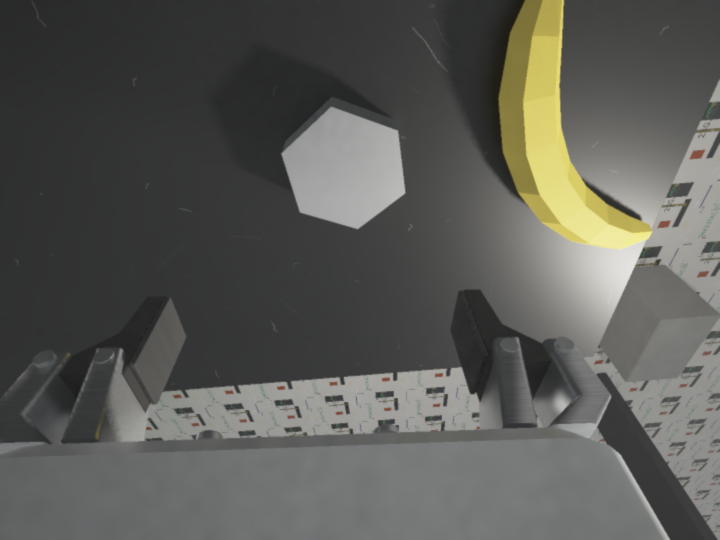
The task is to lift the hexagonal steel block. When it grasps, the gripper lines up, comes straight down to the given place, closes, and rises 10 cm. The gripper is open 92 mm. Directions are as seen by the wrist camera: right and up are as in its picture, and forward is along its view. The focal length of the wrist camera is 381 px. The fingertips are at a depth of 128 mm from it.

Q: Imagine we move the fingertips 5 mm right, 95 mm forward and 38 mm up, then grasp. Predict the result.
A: A finger catches its edge, and pushes it aside.

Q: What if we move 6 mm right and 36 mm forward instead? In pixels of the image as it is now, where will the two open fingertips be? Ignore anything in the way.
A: (233, 306) and (447, 301)

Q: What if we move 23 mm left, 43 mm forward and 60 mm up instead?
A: (172, 169) and (378, 167)
